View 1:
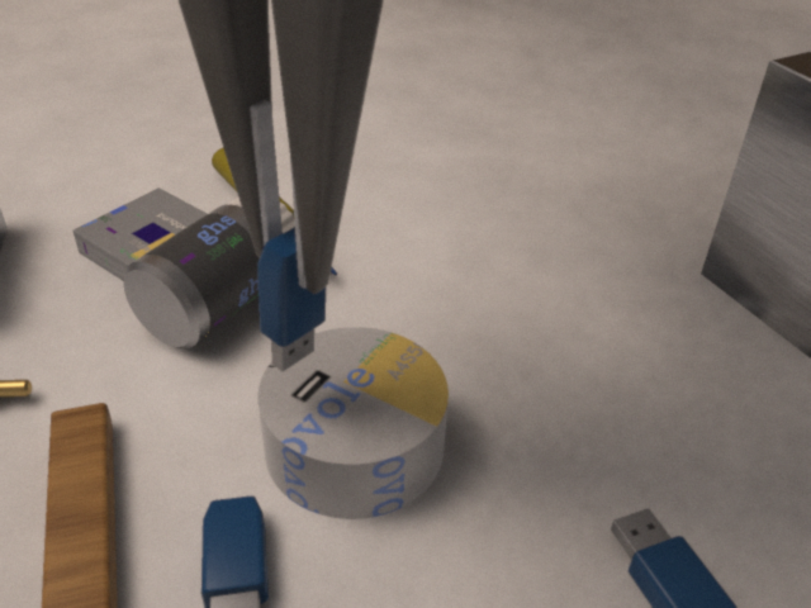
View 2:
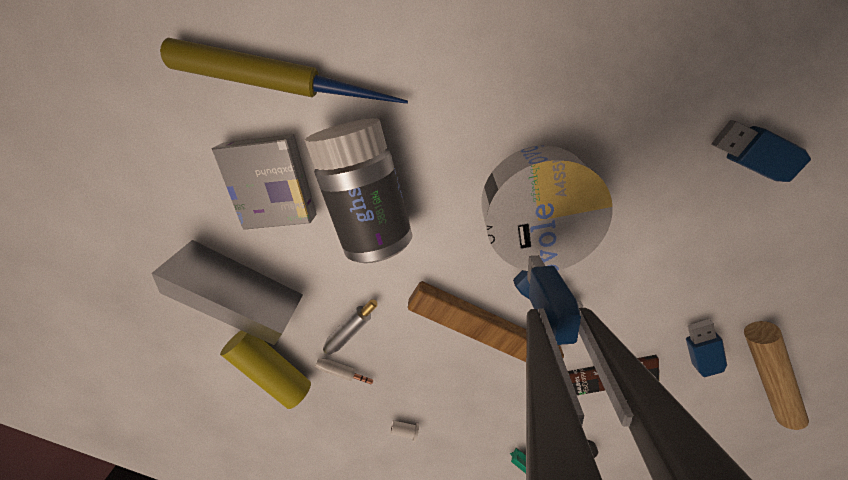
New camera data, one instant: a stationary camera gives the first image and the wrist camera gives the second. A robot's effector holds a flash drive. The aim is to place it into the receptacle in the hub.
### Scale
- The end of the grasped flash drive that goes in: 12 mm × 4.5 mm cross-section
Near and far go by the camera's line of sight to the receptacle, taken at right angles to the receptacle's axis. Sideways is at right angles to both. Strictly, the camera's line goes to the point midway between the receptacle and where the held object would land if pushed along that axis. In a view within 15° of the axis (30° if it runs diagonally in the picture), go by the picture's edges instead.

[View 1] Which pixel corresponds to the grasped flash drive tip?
[293, 357]
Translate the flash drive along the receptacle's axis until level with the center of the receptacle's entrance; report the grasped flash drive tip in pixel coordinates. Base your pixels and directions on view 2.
[525, 248]
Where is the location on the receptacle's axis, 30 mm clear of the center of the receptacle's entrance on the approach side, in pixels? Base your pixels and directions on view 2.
[539, 271]
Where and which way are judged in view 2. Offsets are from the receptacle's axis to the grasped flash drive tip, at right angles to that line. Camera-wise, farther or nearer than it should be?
Farther
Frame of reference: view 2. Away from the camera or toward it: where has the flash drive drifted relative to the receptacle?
Away from it
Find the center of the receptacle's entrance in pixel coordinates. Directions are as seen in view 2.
[524, 236]
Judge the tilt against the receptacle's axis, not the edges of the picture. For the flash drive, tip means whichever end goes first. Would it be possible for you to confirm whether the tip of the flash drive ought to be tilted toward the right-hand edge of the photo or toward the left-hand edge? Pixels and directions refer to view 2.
It ought to be tilted toward the right-hand edge.
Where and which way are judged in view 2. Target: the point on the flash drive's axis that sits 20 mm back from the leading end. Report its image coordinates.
[548, 294]
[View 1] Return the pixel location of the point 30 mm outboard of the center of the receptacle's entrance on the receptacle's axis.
[306, 307]
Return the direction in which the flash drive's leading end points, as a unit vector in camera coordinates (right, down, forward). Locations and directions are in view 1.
[-0.09, 0.75, 0.66]
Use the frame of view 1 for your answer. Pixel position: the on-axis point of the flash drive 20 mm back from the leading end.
[293, 303]
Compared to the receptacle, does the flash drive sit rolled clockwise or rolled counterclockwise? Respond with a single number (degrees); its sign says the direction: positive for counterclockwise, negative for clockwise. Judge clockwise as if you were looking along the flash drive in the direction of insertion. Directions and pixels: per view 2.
-10
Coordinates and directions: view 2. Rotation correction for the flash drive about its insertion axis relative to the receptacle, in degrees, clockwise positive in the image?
-10
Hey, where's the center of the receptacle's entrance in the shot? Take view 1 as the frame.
[311, 385]
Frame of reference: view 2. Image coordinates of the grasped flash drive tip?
[533, 267]
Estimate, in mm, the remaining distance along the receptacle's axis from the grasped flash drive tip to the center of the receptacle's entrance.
16 mm
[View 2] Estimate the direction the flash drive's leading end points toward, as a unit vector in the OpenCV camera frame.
[-0.03, -0.46, 0.89]
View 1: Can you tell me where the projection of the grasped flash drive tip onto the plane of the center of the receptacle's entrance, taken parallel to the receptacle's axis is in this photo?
[296, 399]
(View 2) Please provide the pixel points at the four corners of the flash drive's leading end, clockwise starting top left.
[528, 255], [539, 254], [537, 278], [527, 279]
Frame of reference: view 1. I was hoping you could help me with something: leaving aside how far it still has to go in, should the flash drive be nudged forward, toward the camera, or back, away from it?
back
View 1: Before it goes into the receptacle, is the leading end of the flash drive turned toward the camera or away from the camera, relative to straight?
away
